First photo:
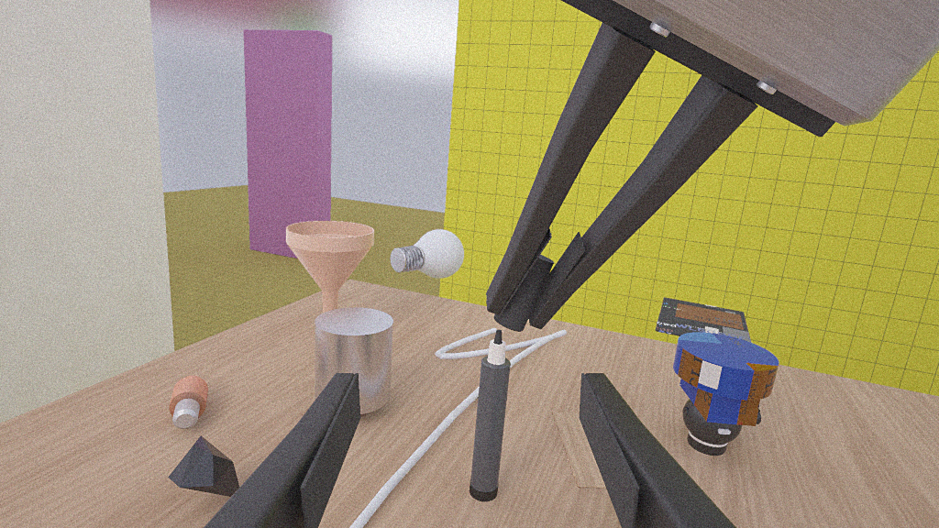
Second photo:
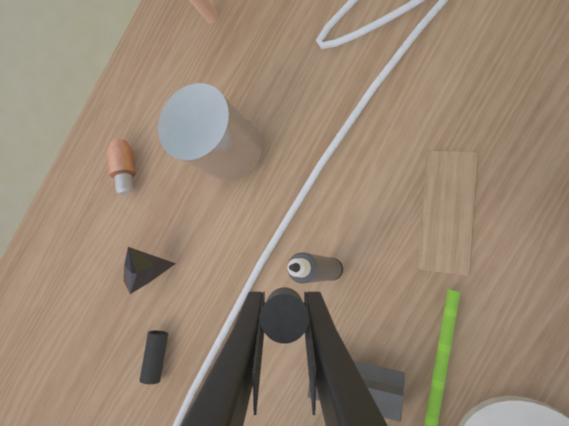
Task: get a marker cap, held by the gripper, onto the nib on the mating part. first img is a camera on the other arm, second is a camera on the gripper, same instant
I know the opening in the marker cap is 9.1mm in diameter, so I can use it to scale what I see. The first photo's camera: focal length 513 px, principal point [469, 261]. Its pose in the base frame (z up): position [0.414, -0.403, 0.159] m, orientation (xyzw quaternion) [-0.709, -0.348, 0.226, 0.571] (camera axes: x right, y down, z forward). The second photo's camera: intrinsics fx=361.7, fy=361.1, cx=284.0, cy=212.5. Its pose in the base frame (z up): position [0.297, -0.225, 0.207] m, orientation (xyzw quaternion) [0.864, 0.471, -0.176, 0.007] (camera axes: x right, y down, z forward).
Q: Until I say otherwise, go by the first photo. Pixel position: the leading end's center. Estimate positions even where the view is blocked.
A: [508, 324]
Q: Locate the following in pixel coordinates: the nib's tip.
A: [499, 330]
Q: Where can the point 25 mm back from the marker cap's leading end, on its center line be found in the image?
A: [534, 266]
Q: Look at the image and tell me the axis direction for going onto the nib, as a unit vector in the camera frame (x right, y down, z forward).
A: [-0.08, 0.97, 0.25]
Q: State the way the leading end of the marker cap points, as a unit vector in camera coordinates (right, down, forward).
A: [-0.38, 0.90, 0.20]
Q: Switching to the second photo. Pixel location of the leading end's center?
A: [284, 305]
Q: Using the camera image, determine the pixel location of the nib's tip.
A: [291, 267]
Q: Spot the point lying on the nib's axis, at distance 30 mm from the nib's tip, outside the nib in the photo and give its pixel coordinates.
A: [261, 266]
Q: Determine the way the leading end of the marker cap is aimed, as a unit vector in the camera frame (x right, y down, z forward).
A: [0.00, 0.14, 0.99]
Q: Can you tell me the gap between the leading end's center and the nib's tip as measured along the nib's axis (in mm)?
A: 8.1 mm
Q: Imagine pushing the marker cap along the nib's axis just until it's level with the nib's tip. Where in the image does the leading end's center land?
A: [291, 304]
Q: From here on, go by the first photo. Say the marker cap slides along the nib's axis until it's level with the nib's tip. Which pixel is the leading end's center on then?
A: [506, 343]
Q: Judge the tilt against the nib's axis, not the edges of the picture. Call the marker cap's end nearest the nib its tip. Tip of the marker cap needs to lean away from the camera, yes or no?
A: Yes
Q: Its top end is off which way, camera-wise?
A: Away from the camera.
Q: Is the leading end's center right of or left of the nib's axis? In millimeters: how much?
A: right, 3.4 mm
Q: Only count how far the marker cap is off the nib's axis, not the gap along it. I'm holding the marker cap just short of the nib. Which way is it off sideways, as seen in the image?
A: Right.
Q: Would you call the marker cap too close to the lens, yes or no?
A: Yes
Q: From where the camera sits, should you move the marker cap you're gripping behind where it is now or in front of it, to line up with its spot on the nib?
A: Behind
